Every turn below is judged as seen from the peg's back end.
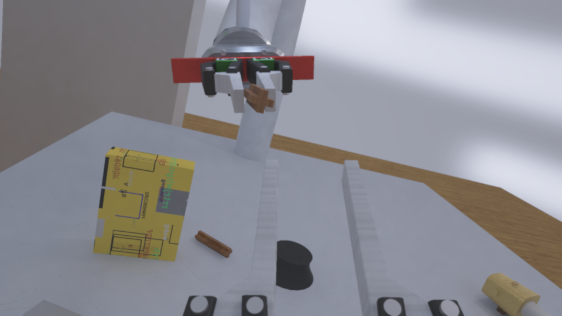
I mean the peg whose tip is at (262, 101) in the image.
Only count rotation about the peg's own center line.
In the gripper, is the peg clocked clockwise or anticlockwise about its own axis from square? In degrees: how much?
anticlockwise, 16°
